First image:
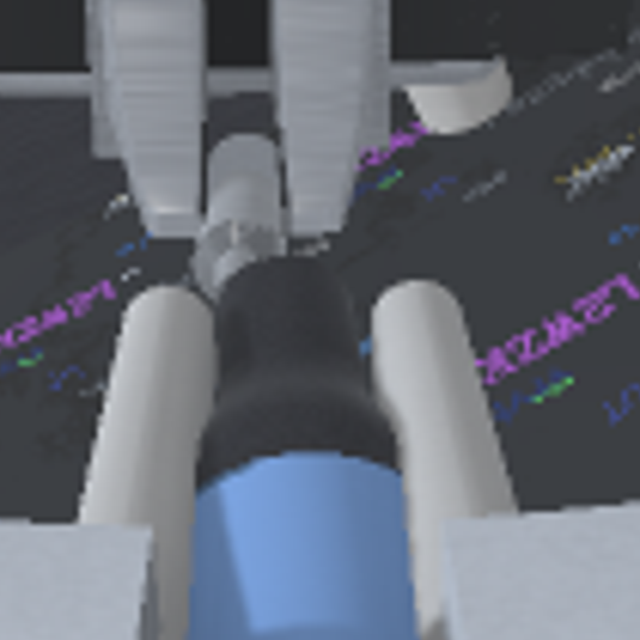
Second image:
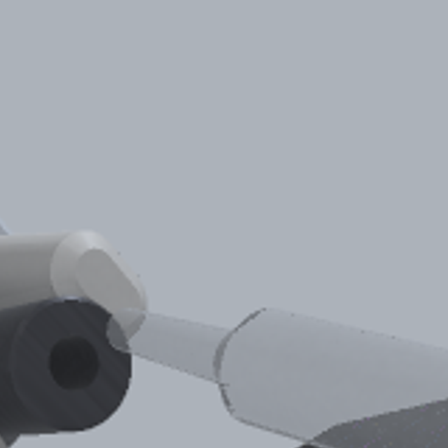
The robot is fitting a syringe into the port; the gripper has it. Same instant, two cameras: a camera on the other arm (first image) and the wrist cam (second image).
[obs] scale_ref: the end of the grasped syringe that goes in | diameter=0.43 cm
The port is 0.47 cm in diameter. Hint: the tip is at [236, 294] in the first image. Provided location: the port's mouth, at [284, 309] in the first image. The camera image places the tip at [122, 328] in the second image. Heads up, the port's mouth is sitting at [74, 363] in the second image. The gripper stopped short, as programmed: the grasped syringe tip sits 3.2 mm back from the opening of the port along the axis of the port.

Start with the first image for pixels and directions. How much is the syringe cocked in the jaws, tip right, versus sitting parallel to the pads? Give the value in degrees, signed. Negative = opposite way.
-1
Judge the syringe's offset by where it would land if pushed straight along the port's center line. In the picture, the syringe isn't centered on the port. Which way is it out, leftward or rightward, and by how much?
Leftward, 3.9 mm
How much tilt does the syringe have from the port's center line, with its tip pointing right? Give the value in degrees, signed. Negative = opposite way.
-1
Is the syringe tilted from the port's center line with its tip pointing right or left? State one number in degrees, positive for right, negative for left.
-1
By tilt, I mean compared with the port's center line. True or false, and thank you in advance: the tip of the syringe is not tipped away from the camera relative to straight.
True
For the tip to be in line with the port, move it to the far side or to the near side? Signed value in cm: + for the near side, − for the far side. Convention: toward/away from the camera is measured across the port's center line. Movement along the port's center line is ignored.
0.02
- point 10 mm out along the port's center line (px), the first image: [279, 251]
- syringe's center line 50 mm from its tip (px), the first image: [245, 217]
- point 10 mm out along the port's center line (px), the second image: [133, 354]
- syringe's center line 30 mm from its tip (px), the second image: [416, 408]
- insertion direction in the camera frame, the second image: [-0.39, 0.05, 0.92]
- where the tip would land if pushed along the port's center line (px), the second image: [104, 331]
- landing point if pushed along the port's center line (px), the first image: [236, 313]
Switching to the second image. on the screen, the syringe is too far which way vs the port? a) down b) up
b
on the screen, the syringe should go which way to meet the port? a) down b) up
a
